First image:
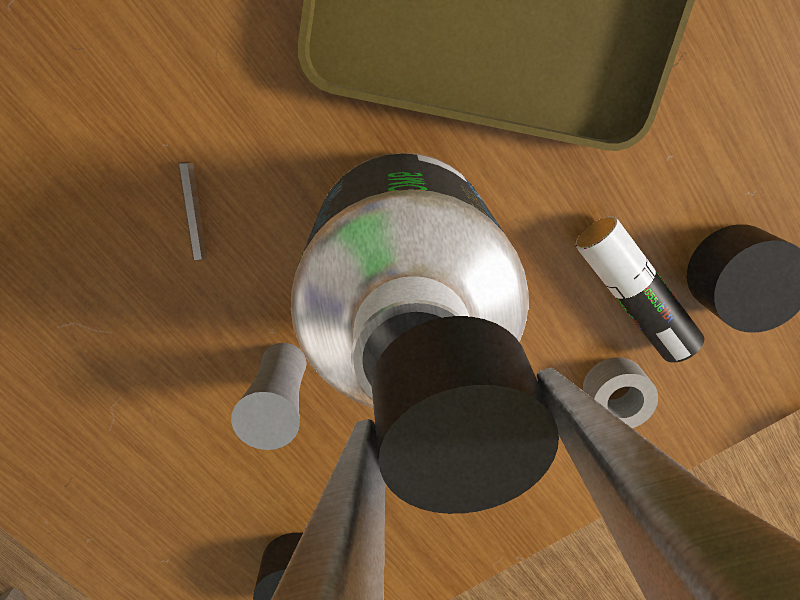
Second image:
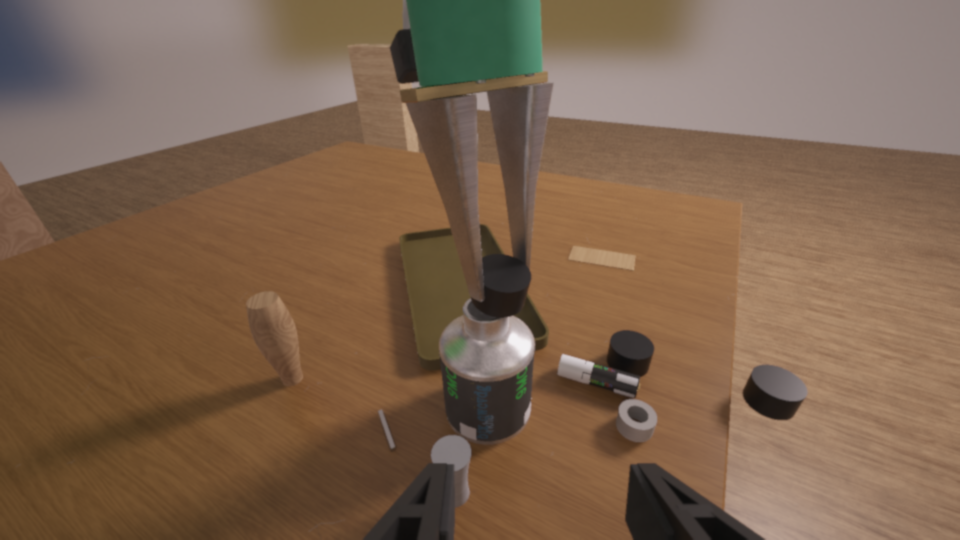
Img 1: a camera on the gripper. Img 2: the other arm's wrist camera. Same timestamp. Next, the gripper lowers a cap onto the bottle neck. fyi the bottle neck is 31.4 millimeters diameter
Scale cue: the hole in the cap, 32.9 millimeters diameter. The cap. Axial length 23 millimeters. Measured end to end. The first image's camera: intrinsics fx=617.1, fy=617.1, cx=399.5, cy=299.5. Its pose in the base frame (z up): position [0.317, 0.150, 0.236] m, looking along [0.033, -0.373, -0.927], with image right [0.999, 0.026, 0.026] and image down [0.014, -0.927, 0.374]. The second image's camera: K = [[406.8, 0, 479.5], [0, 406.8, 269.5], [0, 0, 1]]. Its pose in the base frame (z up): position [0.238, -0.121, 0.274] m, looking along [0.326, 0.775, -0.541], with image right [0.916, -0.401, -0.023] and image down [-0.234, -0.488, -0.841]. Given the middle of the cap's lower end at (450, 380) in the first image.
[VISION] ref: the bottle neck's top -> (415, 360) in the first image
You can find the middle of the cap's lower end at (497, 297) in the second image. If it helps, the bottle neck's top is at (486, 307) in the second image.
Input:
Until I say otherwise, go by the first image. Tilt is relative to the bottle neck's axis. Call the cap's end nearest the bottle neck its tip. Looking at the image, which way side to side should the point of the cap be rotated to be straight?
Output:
Right
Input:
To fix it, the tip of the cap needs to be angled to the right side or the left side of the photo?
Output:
It needs to be angled to the right side.
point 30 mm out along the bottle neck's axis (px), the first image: (422, 430)
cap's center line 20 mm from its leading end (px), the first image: (466, 443)
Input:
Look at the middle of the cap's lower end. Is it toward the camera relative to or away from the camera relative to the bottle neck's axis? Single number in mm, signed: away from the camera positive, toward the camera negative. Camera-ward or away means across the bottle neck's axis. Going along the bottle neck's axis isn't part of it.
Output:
3
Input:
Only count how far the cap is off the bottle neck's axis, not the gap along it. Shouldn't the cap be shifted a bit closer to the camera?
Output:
Yes
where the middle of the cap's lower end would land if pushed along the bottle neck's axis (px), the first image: (447, 366)
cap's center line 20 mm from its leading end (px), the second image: (502, 275)
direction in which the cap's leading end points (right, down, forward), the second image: [-0.13, 0.75, 0.65]
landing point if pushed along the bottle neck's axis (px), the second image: (497, 305)
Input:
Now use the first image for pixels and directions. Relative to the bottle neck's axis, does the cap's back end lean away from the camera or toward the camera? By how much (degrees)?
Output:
away, 11.7°
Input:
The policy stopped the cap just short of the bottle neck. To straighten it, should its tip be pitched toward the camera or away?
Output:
Its tip should be pitched away from the camera.
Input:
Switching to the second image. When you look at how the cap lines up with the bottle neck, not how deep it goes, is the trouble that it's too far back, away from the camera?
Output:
Yes
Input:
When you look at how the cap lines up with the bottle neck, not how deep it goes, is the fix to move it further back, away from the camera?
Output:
No
